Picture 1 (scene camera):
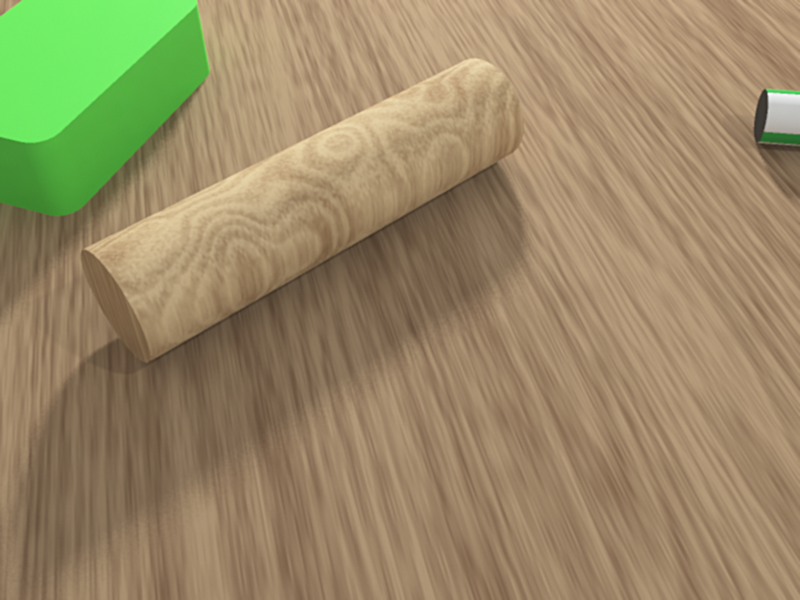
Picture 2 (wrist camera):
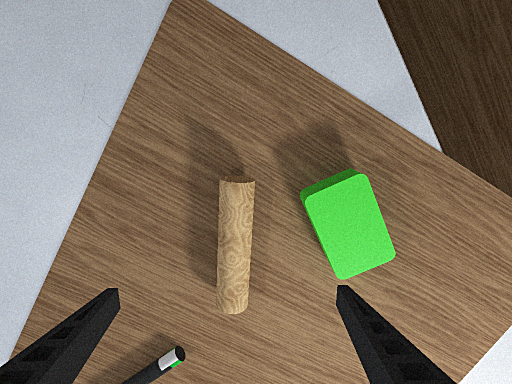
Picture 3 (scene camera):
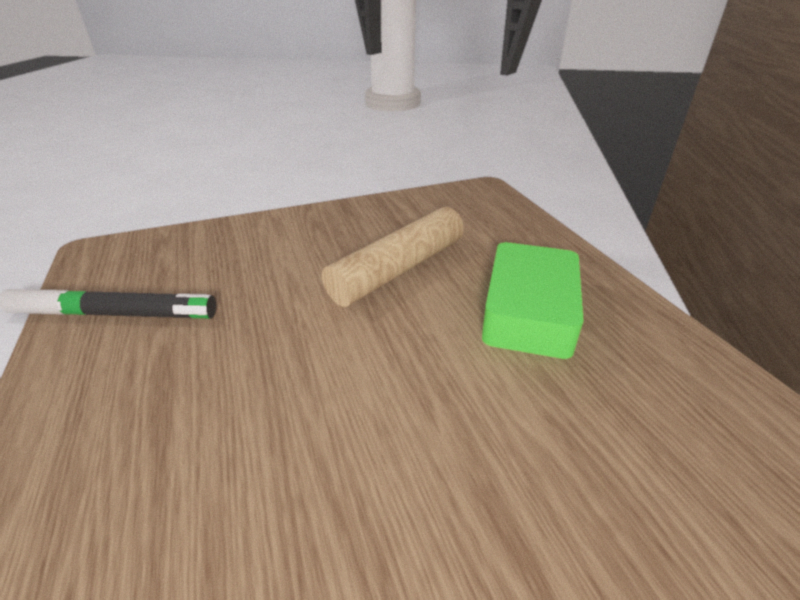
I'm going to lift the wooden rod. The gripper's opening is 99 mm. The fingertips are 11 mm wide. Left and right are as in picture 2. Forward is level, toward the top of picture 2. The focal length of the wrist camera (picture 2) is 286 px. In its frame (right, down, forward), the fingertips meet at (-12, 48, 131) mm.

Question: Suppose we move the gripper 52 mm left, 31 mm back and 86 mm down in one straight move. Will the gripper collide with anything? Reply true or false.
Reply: false

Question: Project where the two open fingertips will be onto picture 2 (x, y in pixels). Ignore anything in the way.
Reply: (104, 266) and (233, 265)

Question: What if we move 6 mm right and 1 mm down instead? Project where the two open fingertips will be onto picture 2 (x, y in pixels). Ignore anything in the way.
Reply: (132, 297) and (348, 293)

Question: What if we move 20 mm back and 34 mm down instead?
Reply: (148, 293) and (317, 290)

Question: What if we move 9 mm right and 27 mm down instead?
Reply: (156, 268) and (337, 266)

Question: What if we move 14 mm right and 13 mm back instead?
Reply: (153, 322) and (365, 319)
